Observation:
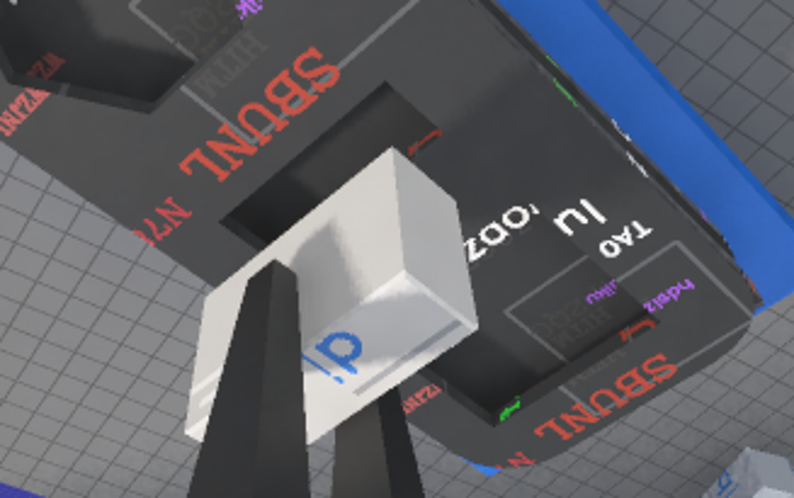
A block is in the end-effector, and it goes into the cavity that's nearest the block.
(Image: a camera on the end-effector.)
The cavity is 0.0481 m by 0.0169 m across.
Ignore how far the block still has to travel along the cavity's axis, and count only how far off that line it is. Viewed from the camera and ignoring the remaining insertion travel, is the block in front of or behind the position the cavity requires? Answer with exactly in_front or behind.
in_front
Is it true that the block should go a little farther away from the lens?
Yes
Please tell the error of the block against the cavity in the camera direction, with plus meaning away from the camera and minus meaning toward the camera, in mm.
-3 mm
